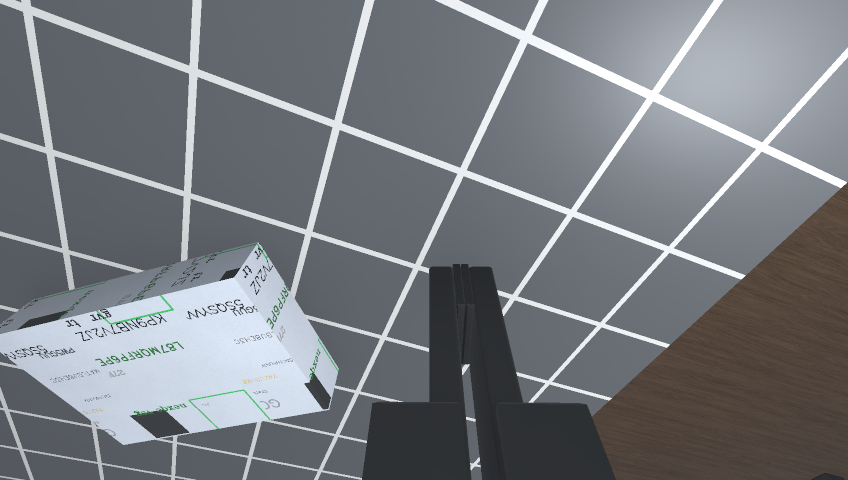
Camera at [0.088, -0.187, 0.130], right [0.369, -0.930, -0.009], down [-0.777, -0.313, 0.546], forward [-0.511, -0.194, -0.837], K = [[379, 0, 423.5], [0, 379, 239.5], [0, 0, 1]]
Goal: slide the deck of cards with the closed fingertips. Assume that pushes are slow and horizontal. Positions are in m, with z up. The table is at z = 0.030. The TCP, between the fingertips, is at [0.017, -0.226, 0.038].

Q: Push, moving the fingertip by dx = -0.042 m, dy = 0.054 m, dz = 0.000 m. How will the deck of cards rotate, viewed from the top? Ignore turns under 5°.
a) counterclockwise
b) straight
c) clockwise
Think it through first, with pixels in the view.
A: The push goes from [458, 293] to [267, 333].
In the view, it goes mostly left.
The center of mass is at [182, 355].
The push's line passes through the center of mass.
Pushing left, through the center of mass, slides it with almost no turn.
Answer: b

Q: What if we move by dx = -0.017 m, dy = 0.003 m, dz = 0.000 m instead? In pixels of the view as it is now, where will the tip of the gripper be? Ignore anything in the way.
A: [429, 326]
